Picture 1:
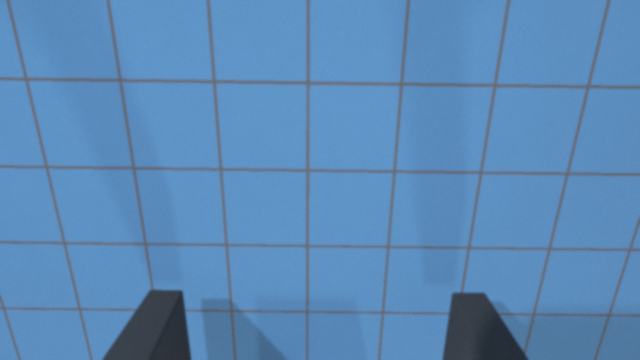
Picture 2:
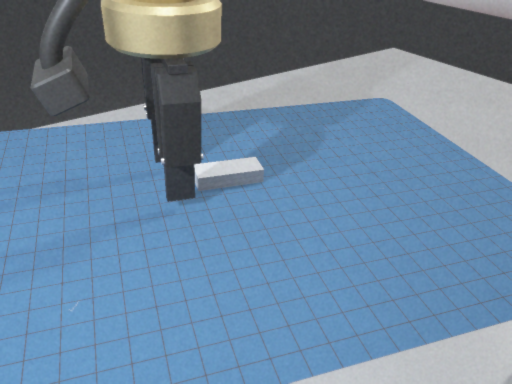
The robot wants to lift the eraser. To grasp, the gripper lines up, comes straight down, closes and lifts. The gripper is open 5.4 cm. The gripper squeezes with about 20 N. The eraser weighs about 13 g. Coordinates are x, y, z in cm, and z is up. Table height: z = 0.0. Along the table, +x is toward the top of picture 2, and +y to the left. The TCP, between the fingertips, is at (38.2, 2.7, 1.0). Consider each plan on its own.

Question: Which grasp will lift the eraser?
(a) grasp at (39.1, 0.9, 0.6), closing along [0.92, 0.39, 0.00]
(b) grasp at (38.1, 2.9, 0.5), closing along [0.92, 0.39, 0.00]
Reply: (a)

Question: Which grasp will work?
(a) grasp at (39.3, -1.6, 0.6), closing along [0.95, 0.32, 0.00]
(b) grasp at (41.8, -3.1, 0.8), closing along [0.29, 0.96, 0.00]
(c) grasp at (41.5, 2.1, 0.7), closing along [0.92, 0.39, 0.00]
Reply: (a)

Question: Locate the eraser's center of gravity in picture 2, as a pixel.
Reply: (228, 173)

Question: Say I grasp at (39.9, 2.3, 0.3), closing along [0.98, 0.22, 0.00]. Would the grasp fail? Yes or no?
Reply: Yes

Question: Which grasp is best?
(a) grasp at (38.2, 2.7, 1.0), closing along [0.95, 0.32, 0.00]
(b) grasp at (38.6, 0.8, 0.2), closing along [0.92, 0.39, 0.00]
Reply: (b)

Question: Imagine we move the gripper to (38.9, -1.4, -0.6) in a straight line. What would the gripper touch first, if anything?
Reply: The table
